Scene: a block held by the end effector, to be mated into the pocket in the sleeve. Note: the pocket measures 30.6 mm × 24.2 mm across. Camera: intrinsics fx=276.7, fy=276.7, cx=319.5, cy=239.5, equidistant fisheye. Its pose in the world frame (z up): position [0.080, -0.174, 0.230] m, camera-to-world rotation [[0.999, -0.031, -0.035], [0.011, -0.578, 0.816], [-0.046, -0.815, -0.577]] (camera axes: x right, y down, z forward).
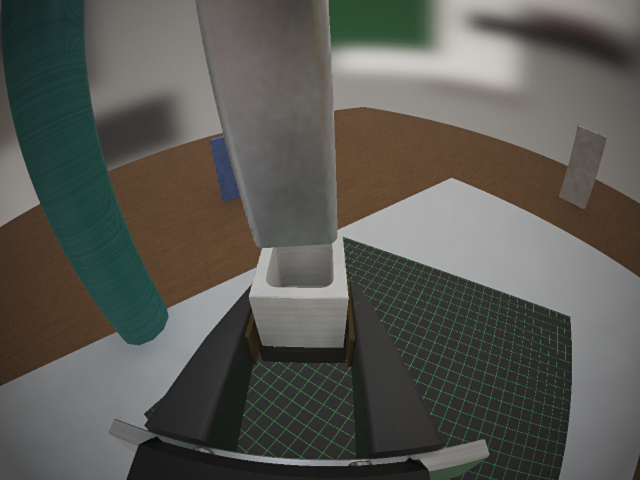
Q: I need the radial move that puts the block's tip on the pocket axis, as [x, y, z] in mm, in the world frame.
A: [-1.4, 17.7, 0.2]

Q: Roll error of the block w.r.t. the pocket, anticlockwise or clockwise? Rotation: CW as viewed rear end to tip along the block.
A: anticlockwise

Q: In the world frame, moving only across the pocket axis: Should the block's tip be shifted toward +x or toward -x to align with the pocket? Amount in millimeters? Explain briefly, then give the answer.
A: Move to the right ≈ 0.4 mm, along [0.99, 0.10, -0.04]
Move away from the viewer ≈ 17.8 mm, along [-0.10, 0.99, 0.01]
x: 0.4 × 0.99 + 17.8 × -0.1 = -1.4 mm
Answer: 1.4 mm -x

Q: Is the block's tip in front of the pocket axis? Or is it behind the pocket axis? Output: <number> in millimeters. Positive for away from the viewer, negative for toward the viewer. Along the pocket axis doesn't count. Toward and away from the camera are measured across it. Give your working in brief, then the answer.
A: Tip at (297, 212), pocket at (301, 259)
Gap along the axis ≈ 30.6 mm
Pushed straight in, it lands at (302, 293)
Its miss has a component of 33.8 px toward the viewer
Scale that way ≈ 1.9 px/mm
Offset = 33.8 / 1.9 = 17.8 mm
Answer: -17.8

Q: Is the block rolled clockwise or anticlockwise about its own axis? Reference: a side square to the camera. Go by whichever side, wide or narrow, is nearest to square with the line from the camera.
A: clockwise

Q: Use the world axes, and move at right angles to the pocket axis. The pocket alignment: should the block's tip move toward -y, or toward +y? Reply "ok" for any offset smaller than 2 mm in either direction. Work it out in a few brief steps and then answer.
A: Move to the right ≈ 0.4 mm, along [0.99, 0.10, -0.04]
Move away from the viewer ≈ 17.8 mm, along [-0.10, 0.99, 0.01]
y: 0.4 × 0.1 + 17.8 × 0.99 = 17.7 mm
Answer: +y

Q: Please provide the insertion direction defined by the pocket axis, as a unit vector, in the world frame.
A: [-0.04, 0.01, -1.00]

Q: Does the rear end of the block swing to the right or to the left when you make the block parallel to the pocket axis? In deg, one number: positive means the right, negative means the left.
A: 4

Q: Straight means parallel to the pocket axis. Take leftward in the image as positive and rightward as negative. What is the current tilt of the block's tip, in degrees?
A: -4°

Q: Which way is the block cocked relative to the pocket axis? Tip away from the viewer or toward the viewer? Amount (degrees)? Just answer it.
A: 10° away

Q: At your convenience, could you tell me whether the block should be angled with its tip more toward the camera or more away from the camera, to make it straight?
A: Toward

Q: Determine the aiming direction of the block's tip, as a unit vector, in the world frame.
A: [0.01, 0.18, -0.98]

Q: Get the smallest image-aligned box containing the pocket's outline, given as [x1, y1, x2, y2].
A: [263, 236, 334, 287]

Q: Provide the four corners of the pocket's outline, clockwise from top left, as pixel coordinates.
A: (275, 236), (332, 236), (334, 287), (263, 287)

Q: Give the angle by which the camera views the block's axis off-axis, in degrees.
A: 51

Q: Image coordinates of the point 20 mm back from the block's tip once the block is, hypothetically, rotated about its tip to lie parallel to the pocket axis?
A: (293, 138)

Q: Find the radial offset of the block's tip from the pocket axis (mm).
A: 17.8
